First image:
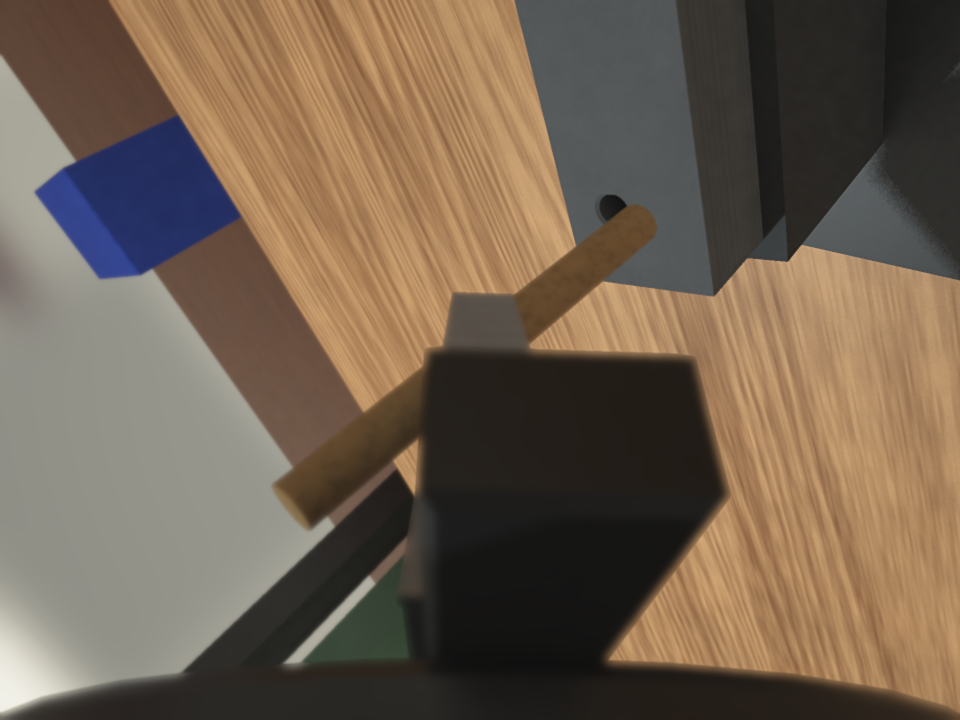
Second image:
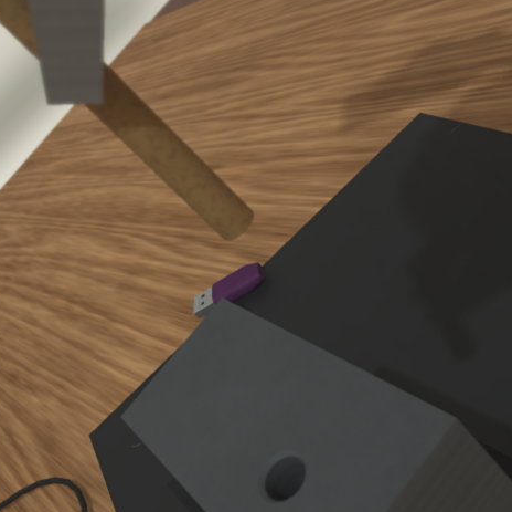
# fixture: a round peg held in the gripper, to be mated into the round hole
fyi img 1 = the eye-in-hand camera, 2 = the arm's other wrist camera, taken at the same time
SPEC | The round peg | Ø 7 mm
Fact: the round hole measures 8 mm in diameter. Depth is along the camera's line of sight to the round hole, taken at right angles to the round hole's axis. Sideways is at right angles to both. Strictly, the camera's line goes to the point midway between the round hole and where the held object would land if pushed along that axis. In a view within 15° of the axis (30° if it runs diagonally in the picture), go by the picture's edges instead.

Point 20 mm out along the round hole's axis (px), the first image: [562, 255]
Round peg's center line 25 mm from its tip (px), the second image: [140, 128]
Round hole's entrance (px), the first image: [612, 211]
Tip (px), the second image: [237, 224]
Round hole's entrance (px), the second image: [282, 475]
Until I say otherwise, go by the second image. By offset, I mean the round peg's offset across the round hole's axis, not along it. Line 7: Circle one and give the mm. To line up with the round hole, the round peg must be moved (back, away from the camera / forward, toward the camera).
Forward, toward the camera, 18.4 mm
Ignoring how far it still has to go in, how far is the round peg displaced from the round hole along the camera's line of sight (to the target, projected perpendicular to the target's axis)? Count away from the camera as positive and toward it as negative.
+18.4 mm
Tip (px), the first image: [638, 223]
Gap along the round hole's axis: 29.1 mm
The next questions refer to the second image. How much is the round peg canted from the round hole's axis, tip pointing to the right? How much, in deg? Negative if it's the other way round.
+2.7
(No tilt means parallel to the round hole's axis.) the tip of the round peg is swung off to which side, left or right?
right
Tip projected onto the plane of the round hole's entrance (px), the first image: [717, 150]
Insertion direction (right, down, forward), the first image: [0.64, -0.58, 0.50]
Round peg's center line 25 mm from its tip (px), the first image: [546, 299]
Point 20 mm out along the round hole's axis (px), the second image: [207, 406]
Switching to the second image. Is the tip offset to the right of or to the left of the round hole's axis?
Right
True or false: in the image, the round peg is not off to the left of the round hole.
True
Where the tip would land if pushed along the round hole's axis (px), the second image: [330, 326]
